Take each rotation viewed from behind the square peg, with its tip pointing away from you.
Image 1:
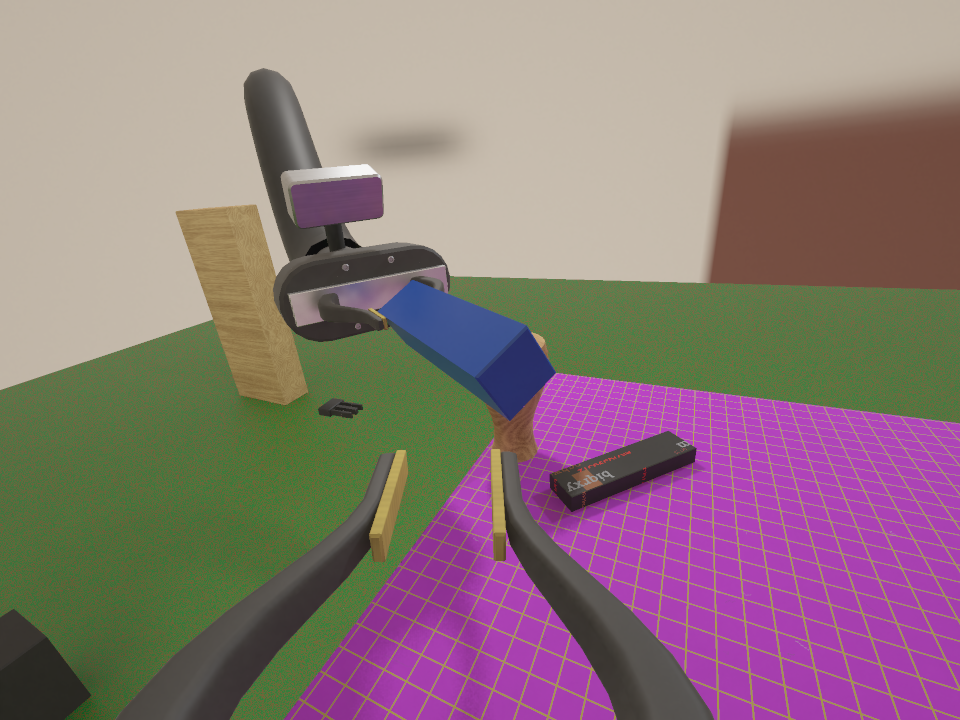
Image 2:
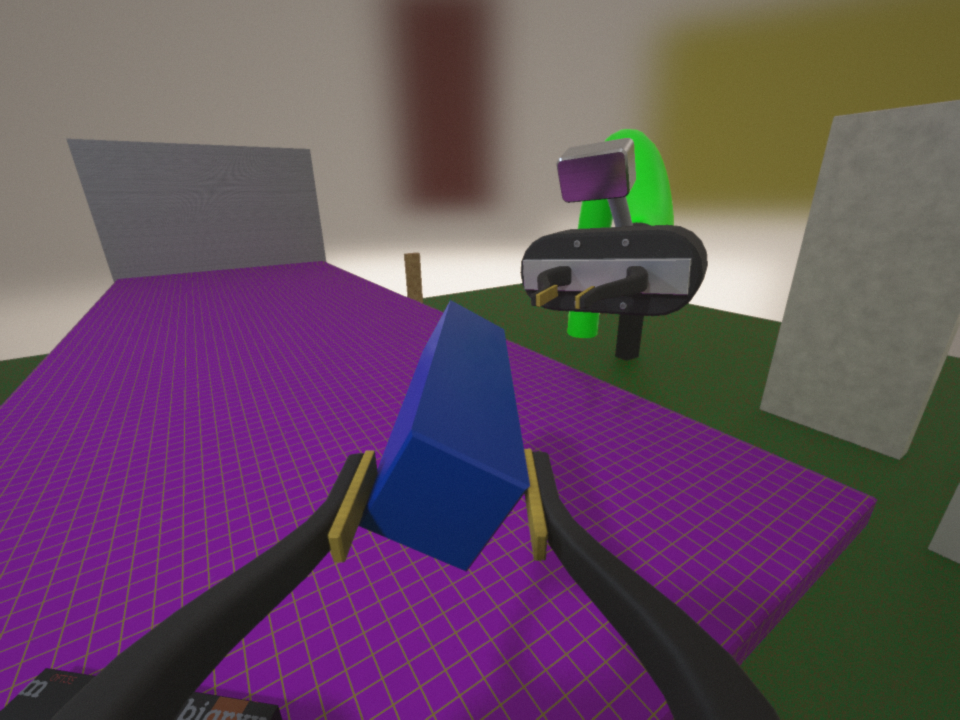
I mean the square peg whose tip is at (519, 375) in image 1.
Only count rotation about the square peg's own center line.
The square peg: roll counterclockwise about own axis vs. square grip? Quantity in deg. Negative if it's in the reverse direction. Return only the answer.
-30
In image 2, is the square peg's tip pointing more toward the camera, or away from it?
Away
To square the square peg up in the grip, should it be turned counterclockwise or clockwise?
Counterclockwise
